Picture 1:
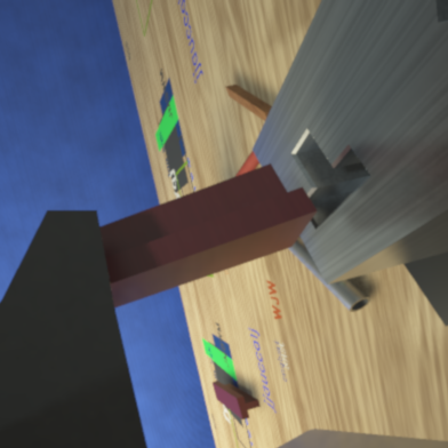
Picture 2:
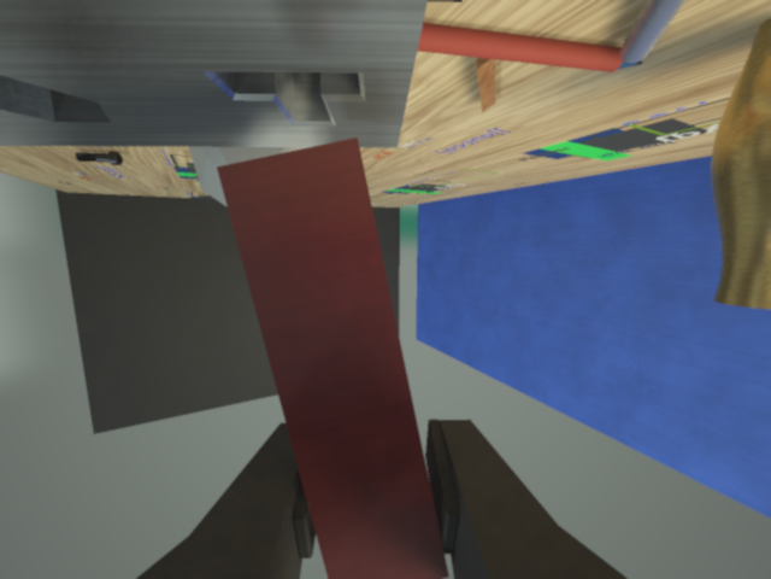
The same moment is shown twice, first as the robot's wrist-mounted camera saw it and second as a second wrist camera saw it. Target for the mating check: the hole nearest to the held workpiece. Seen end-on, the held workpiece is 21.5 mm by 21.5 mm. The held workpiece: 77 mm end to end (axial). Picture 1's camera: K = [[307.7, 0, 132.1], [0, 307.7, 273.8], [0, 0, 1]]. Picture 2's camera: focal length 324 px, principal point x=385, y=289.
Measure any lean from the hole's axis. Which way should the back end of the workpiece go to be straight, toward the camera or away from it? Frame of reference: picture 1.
Toward the camera, by 10°.

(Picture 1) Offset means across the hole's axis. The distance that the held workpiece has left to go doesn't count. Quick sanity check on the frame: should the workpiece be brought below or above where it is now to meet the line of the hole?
Above

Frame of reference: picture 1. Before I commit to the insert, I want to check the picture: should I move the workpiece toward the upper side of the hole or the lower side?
Move it toward the upper side in the picture.

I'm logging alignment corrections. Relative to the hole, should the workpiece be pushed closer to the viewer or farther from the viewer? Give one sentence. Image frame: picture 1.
It should be pushed farther from the viewer.

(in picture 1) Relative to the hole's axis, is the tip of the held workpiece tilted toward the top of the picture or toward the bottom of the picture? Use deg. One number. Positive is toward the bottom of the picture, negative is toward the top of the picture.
-7
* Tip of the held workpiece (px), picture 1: x=284, y=199
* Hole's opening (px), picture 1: x=318, y=172
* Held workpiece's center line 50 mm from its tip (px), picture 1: x=120, y=258
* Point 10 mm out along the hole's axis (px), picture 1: x=286, y=179
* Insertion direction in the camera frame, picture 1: [0.97, -0.24, 0.10]
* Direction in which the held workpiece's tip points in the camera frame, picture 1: [0.94, -0.33, -0.08]
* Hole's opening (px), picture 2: x=301, y=104
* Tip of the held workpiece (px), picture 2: x=303, y=168
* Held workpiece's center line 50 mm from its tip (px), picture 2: x=362, y=420
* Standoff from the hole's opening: 12.9 mm
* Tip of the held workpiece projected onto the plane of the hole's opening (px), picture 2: x=300, y=91
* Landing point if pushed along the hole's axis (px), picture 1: x=325, y=189

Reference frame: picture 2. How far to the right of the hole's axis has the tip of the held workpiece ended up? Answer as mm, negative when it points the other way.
-0.2
